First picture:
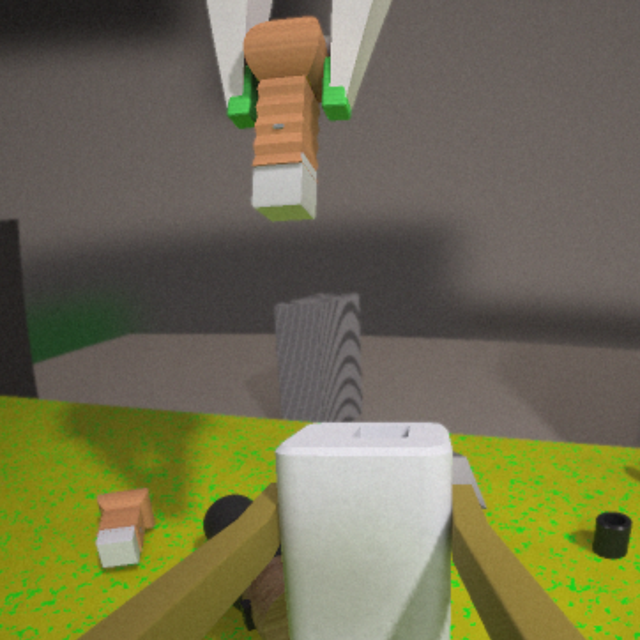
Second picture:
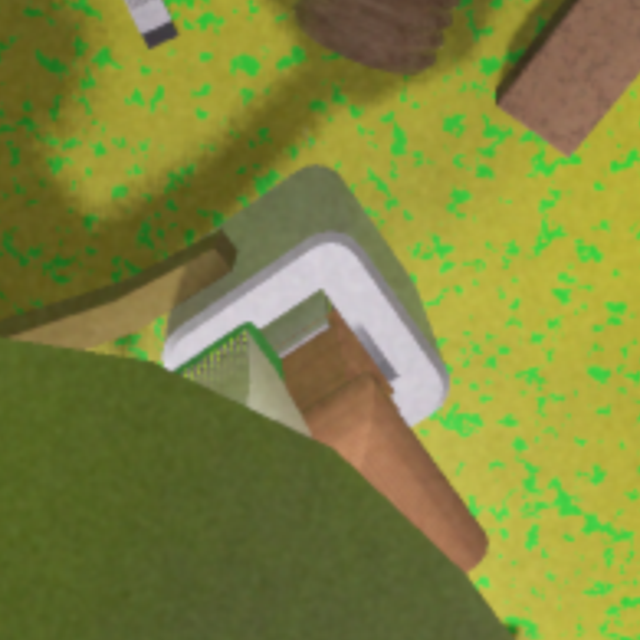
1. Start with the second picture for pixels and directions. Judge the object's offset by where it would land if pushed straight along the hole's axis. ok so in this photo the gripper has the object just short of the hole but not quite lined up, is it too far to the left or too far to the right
too far to the left
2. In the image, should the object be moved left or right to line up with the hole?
Right
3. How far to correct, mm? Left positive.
-6.6 mm
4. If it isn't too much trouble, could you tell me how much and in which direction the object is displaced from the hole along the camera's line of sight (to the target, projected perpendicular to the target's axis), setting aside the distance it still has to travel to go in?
28.2 mm toward the camera
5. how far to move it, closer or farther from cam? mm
farther, 28.2 mm
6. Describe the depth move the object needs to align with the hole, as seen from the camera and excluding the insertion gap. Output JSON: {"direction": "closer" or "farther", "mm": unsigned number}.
{"direction": "farther", "mm": 28.2}
